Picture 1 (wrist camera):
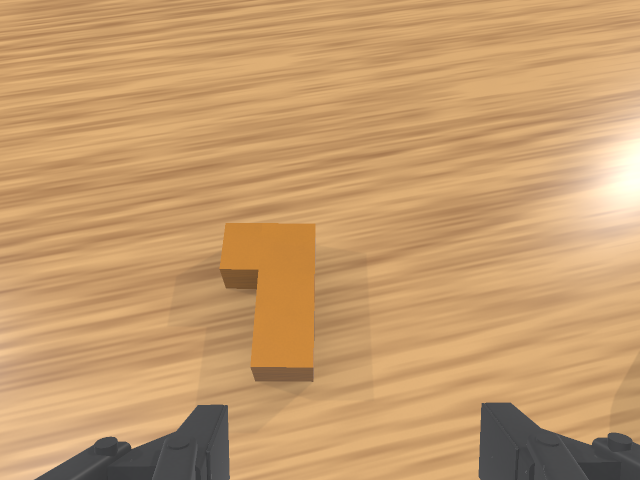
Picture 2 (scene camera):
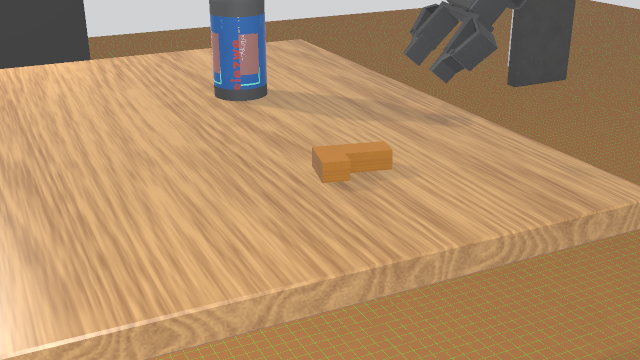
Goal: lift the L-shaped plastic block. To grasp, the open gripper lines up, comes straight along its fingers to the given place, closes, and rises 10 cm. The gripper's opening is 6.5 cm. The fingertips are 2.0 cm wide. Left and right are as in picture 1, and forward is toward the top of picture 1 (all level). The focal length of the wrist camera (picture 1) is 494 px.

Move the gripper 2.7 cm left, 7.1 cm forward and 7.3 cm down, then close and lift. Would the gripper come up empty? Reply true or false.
false

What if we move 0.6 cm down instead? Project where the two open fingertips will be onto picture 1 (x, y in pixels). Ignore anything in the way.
(232, 446) and (473, 444)

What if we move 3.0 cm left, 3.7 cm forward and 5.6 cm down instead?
(183, 370) and (348, 369)
